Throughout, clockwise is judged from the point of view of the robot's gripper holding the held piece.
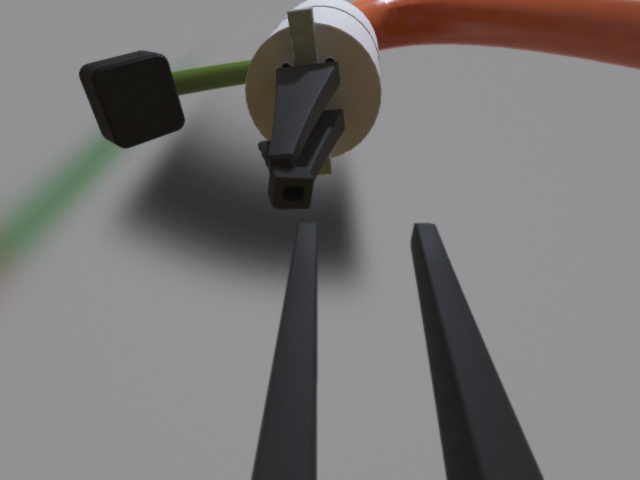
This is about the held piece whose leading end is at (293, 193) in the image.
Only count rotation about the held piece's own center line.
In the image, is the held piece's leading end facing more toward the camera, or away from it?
toward
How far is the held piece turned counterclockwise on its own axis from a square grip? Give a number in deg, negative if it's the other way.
16
